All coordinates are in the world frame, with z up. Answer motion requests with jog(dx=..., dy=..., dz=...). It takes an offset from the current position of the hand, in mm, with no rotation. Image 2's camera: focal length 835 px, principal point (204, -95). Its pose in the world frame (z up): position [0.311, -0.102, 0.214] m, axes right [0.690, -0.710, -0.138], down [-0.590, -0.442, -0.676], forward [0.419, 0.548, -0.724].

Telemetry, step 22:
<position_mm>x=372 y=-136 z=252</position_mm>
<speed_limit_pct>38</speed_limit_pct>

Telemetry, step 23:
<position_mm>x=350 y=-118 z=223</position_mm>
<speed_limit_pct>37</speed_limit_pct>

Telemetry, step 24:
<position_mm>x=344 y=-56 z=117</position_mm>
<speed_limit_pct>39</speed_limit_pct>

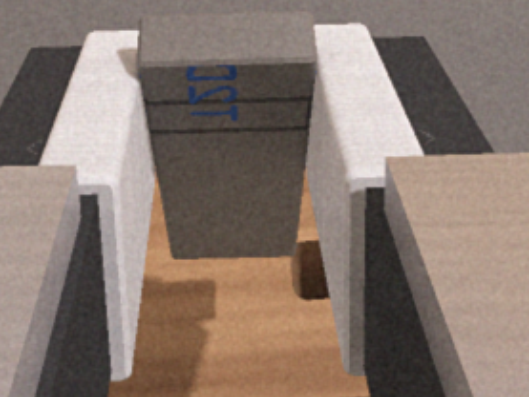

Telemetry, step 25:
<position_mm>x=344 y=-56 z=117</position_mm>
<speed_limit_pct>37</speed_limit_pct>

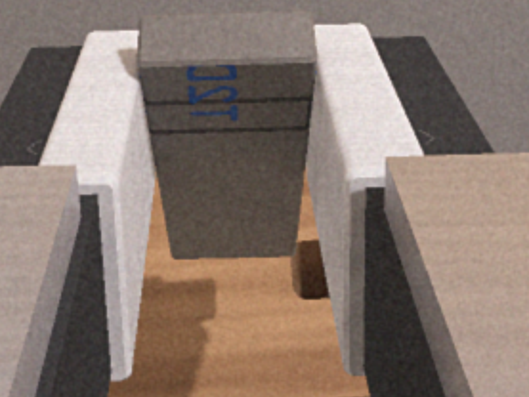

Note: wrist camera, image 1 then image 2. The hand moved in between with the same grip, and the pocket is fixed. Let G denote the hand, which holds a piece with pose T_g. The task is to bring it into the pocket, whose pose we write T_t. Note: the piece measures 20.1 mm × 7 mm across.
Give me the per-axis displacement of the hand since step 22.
x=-28 y=80 z=-135

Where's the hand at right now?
x=344 y=-56 z=117

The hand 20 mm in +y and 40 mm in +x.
jog(dx=40, dy=20, dz=0)
